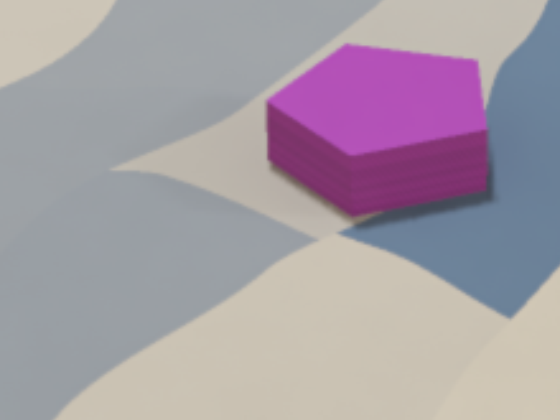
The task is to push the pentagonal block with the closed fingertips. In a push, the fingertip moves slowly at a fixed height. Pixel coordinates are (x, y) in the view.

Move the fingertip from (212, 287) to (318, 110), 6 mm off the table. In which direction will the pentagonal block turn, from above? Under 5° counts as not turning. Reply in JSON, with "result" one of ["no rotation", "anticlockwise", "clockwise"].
{"result": "clockwise"}
